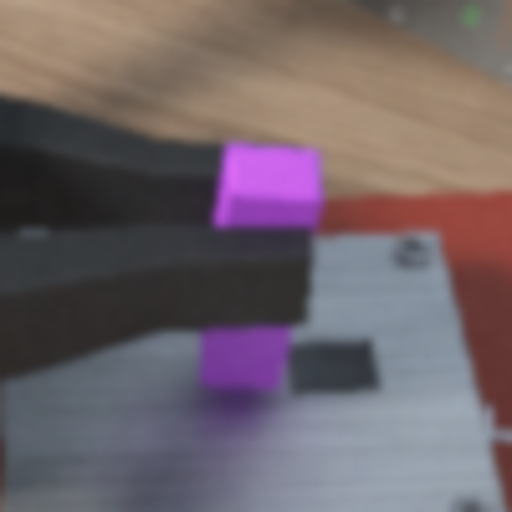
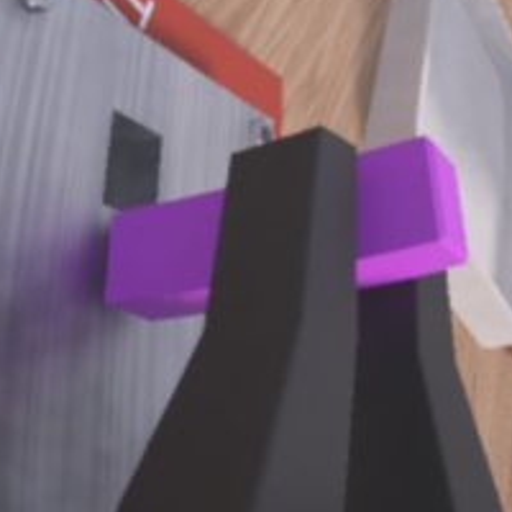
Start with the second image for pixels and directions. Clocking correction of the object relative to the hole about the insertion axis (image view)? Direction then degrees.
CCW 4 deg
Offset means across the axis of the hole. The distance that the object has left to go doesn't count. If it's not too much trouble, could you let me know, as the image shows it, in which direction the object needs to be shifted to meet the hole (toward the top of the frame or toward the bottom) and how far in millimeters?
Toward the top of the frame, 13.0 mm
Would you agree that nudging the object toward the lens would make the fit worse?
Yes
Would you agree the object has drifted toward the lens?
Yes
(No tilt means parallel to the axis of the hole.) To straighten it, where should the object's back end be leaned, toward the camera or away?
It should be leaned toward the camera.
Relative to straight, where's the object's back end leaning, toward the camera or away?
It's leaning away from the camera.
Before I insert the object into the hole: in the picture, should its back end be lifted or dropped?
Dropped
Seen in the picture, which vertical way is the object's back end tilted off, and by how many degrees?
Up, 2°
